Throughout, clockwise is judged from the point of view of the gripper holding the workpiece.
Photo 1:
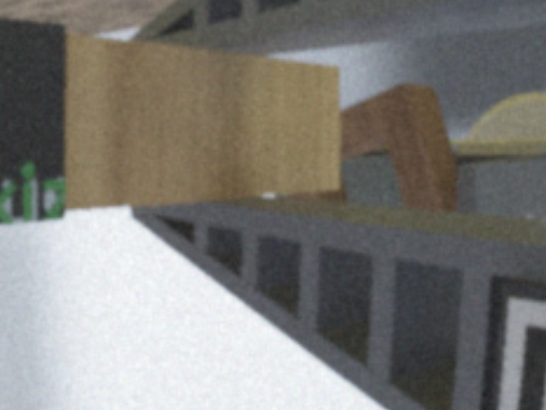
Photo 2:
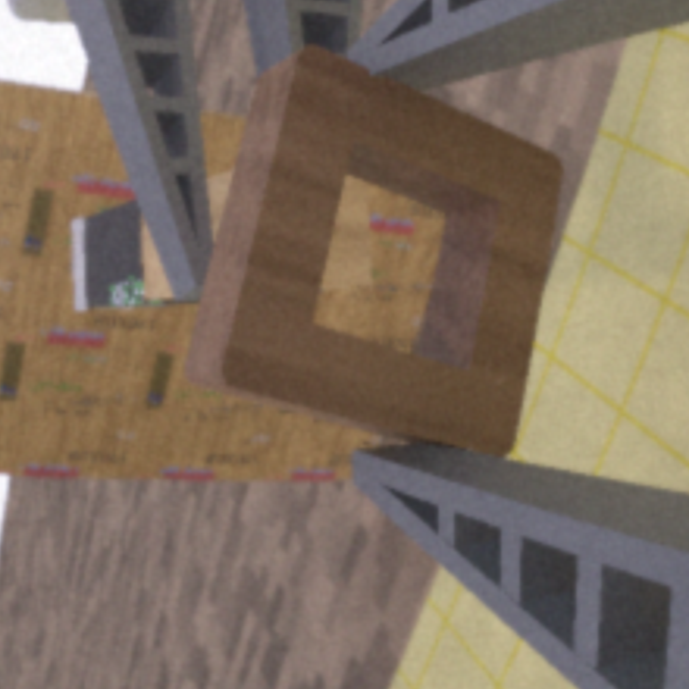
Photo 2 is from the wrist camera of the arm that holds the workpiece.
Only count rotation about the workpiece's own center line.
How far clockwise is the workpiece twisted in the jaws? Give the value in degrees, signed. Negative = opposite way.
17

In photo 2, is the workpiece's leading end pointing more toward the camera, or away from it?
away

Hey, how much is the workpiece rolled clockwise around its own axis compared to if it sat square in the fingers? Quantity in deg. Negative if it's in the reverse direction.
17
